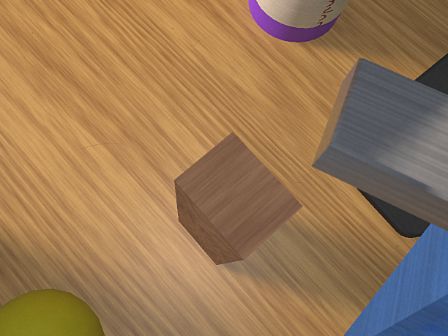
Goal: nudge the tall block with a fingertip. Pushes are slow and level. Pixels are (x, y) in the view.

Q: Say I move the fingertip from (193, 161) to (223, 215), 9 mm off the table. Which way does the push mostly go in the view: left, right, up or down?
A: down

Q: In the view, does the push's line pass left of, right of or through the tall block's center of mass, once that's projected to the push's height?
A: Right of it

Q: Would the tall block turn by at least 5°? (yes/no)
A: yes
